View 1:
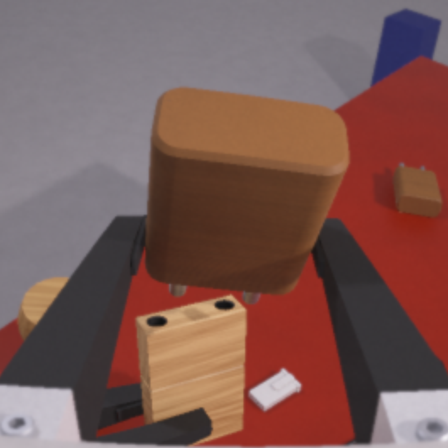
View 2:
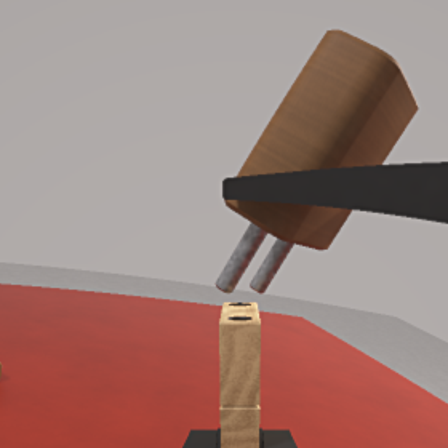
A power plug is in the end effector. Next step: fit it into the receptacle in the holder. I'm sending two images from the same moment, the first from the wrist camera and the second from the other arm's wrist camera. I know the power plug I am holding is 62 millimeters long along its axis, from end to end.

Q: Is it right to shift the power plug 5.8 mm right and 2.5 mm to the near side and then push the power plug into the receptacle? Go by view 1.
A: Not yet. That move goes the wrong way. Swing the power plug's back end 5.9° left and 30.2° to the far side, pivoting on its tip. Roll it 26.6° counterclockwise, as seen from its back end. Move the power plug 5.8 mm left and 2.5 mm to the near side. Then guide it straight in.
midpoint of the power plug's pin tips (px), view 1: [213, 294]
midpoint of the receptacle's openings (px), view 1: [191, 313]
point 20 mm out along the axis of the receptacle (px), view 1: [190, 243]
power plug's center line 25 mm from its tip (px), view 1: [226, 239]
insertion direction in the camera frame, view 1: [-0.02, 0.91, 0.42]
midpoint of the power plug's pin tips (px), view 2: [240, 289]
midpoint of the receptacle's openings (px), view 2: [240, 310]
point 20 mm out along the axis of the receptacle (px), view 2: [240, 223]
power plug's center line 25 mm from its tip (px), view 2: [295, 199]
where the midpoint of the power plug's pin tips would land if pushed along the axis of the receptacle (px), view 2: [240, 306]
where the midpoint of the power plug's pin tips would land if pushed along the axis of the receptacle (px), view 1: [213, 307]

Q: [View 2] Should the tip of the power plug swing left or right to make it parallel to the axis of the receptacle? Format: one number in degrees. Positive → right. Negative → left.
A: 29.9

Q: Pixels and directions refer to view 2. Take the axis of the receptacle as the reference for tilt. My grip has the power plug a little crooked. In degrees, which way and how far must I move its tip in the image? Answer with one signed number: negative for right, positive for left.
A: -29.9°
